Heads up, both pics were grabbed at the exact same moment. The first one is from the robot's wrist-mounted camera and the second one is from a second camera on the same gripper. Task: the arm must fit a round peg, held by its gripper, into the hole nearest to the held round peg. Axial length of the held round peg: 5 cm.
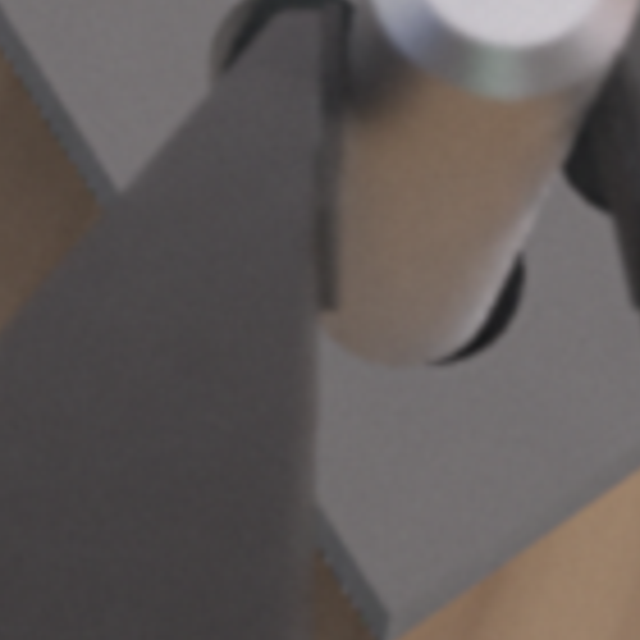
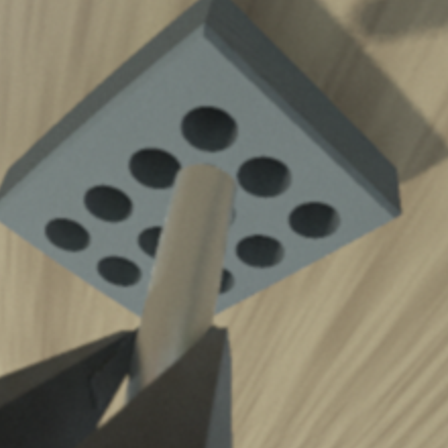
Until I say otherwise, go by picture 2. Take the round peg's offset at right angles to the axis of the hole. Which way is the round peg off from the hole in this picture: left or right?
right
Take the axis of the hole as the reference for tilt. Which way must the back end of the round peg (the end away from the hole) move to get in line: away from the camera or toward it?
Toward it
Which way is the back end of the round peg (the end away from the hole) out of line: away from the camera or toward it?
Away from the camera
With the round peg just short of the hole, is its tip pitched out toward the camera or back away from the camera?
Out toward the camera
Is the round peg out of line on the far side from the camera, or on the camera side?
On the camera side, 4 mm.
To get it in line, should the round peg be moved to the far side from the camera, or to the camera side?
To the far side from the camera, 4 mm.
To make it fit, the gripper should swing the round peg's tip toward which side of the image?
Left
